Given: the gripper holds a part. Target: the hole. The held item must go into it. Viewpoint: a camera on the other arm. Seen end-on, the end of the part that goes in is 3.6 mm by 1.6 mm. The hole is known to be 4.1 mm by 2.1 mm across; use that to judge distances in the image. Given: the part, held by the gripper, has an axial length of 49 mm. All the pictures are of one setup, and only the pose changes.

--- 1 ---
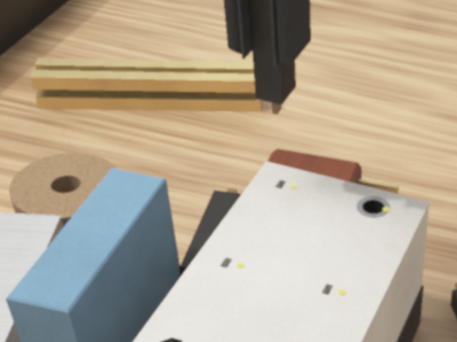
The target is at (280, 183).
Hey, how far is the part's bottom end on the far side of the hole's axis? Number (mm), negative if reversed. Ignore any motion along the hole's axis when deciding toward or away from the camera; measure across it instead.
0
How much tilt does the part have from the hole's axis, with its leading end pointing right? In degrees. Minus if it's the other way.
0.0
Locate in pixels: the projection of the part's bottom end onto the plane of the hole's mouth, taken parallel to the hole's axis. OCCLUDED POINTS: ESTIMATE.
(280, 183)

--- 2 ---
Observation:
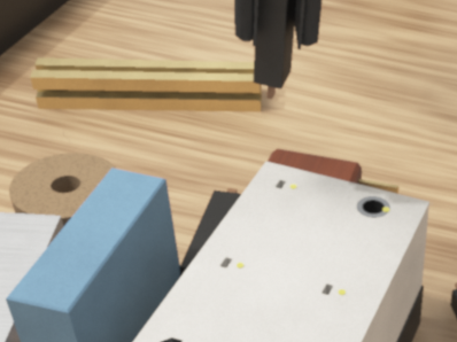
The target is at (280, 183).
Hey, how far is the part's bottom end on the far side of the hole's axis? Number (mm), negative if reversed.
1
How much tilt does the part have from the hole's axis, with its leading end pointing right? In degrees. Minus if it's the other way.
-5.7
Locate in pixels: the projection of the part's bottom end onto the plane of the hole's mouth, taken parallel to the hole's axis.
(276, 181)

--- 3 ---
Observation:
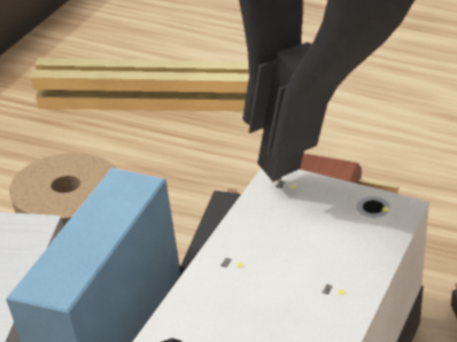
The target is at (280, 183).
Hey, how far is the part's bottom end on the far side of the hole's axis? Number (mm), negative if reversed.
0
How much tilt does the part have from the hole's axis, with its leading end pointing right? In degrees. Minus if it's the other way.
-9.8
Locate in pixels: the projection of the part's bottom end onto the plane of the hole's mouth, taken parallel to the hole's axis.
(276, 183)

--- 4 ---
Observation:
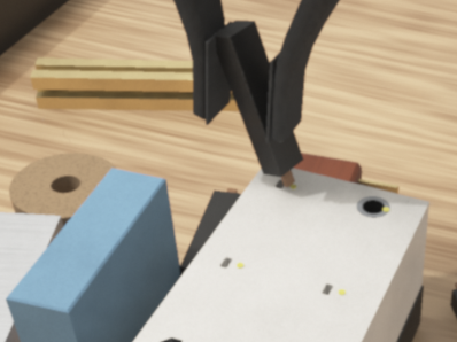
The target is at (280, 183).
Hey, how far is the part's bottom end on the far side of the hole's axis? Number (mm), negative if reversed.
-1
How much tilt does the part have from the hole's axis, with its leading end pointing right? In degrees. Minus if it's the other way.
15.7
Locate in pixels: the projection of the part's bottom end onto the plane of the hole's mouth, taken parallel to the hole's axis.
(290, 186)

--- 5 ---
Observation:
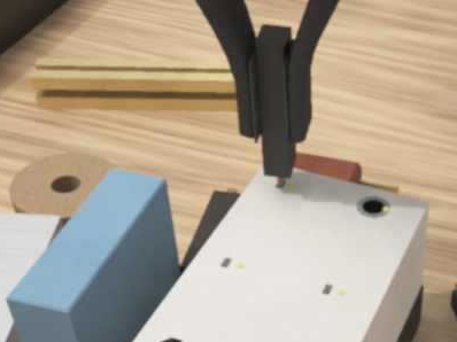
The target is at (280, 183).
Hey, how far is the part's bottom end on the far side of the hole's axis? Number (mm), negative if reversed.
0
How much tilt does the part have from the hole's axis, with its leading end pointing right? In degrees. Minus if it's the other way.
0.0
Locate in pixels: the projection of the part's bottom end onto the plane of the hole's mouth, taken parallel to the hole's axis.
(281, 183)

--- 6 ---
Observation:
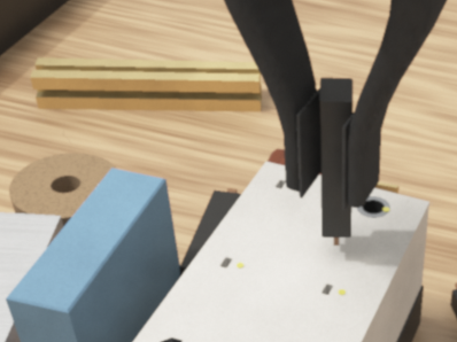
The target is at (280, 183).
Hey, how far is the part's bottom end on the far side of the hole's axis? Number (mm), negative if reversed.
-29
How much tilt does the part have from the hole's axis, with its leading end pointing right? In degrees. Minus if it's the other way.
0.0
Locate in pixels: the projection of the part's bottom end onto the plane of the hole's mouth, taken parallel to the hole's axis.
(336, 247)

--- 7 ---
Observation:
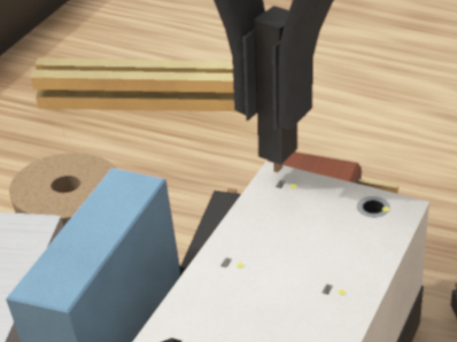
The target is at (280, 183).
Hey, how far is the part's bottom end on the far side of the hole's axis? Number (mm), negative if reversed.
3
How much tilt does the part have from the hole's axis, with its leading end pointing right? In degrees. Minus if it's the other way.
-2.1
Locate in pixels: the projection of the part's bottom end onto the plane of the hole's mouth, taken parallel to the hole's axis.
(278, 177)

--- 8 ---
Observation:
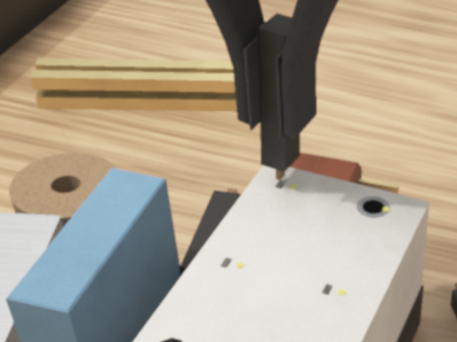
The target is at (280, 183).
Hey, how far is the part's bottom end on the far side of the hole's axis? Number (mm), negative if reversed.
1
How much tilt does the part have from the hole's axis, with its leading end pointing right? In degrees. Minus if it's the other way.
-2.6
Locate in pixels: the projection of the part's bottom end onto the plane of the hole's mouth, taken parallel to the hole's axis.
(280, 181)
